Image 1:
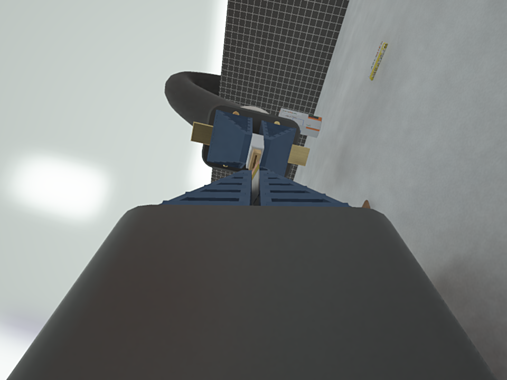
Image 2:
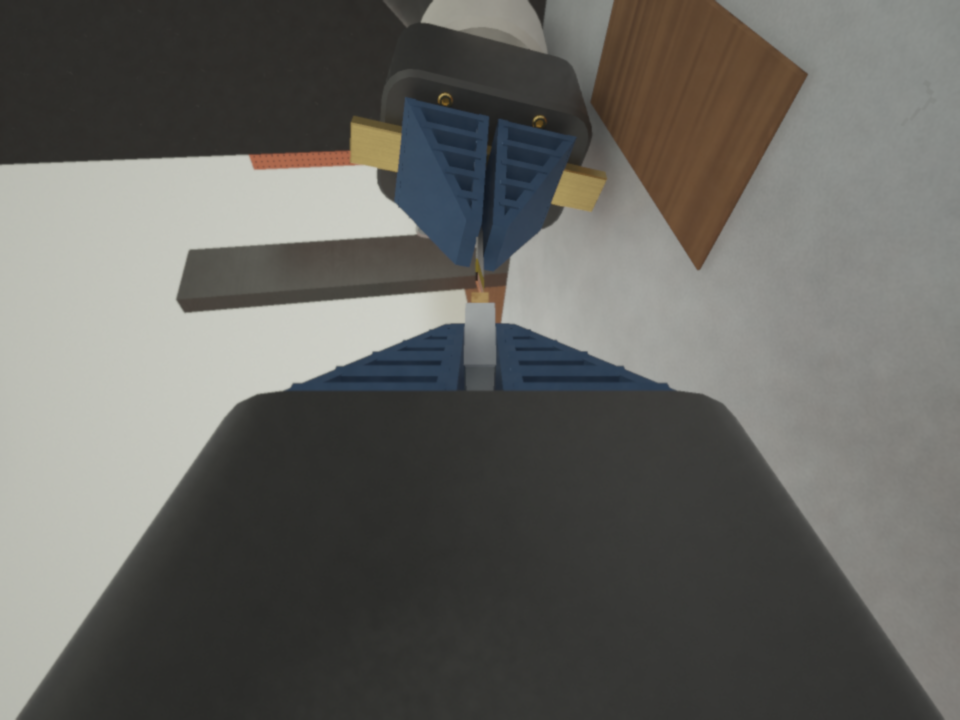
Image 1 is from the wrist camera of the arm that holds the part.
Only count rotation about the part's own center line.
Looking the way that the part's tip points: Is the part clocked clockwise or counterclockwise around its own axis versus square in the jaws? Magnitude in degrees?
clockwise, 25°
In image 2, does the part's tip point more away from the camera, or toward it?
toward
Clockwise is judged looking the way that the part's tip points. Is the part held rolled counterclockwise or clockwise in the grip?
clockwise
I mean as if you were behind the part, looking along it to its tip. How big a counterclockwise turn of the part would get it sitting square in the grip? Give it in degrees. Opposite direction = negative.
25
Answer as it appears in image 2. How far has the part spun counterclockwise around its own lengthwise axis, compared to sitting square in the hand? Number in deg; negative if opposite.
25
